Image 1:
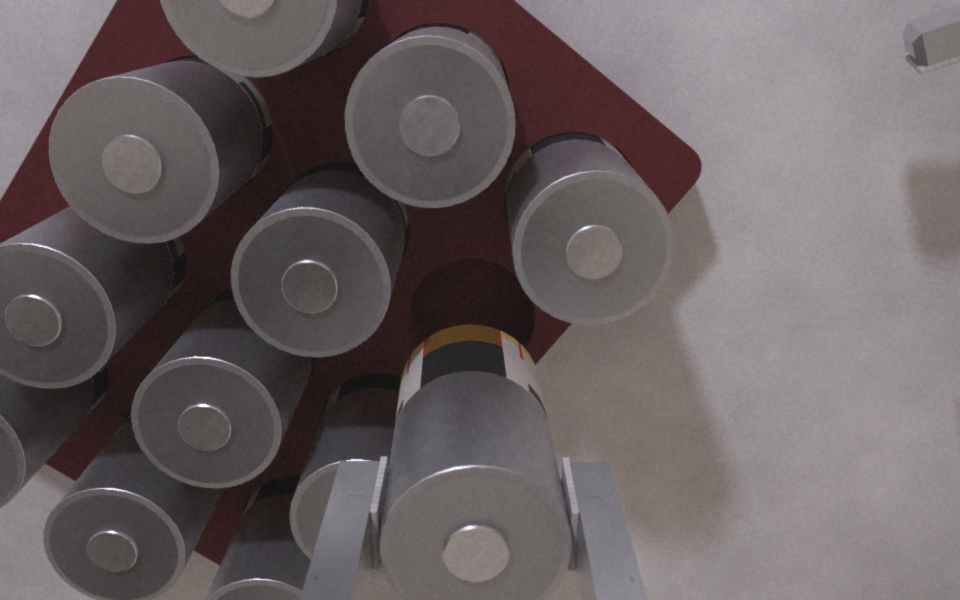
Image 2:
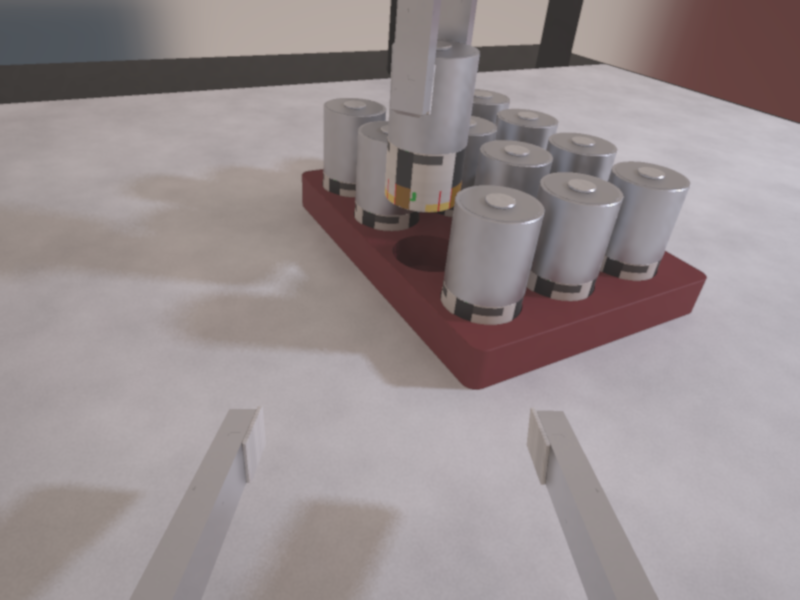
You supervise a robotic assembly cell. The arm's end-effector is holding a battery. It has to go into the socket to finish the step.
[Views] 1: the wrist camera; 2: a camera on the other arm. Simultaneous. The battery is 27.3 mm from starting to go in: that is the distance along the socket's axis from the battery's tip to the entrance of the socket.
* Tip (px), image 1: [470, 387]
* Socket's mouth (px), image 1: [471, 319]
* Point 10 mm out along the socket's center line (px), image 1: [470, 334]
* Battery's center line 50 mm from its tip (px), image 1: [474, 512]
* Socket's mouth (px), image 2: [428, 252]
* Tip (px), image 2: [421, 195]
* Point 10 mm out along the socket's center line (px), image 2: [431, 233]
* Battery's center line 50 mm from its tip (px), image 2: [433, 77]
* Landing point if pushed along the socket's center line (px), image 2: [416, 249]
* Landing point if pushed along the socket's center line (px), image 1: [471, 341]
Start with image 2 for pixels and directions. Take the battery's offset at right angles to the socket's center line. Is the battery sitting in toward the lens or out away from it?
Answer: out
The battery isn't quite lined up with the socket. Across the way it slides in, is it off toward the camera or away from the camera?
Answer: away
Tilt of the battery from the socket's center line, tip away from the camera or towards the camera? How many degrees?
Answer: Away, 1°
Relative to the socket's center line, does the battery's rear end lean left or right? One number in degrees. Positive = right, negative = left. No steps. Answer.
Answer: 0
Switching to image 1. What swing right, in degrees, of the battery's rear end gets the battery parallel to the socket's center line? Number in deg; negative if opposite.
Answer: -1
